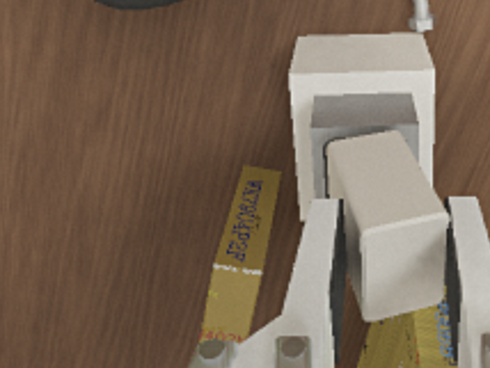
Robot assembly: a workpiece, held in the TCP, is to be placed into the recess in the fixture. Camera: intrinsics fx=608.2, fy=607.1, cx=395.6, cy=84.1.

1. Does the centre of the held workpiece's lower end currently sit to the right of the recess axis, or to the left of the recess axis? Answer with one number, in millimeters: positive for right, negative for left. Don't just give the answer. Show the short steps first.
Leading end at [364, 178], recess at [366, 186]
Gap along the axis ≈ 5.3 mm
Pushed straight in, it lands at [364, 168]
Its miss has a component of 1.6 px left
Scale that way ≈ 3.23 px/mm
Offset = 1.6 / 3.23 = 0.5 mm
Answer: -0.5
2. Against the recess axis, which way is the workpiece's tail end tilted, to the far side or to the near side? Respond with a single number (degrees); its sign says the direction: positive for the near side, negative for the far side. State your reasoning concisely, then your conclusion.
Leading end at [364, 178]
30 mm back along its center line: [395, 247]
If it were straight, that would be at [367, 241]
The difference has a component of 11.2 px to the far side
At about 3.16 px/mm, that's 11.2 / 3.16 = 3.5 mm
Its tail end leans asin(3.5 / 30) = 7° that way, so its leading end points to the near side
Answer: -7
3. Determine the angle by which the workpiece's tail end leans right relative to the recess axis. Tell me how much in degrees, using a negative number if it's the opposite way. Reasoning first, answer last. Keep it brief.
Leading end at [364, 178]
30 mm back along its center line: [395, 247]
If it were straight, that would be at [367, 241]
The difference has a component of 28.1 px right
At about 3.9 px/mm, that's 28.1 / 3.9 = 7.2 mm
Its tail end leans asin(7.2 / 30) = 14° that way, so its leading end points left
Answer: 14
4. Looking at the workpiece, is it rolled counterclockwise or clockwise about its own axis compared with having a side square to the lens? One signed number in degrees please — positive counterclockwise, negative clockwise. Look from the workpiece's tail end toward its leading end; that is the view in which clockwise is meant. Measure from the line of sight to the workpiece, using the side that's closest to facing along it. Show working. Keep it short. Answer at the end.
Across its leading end, its midline runs from [331, 184] to [397, 171]
Square to the camera, that would run from [333, 192] to [395, 163]
So it's rolled about 18° clockwise
Answer: -18
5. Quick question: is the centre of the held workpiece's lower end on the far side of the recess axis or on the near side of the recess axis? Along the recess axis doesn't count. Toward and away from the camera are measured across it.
Near side
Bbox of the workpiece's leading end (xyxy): [328, 130, 397, 223]
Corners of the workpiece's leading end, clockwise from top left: [328, 142], [397, 130], [396, 209], [333, 223]
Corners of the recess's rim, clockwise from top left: [322, 137], [408, 134], [407, 231], [327, 235]
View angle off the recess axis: 33 degrees
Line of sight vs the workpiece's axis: 41 degrees
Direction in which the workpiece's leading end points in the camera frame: [-0.31, -0.48, 0.82]
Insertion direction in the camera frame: [-0.07, -0.39, 0.92]
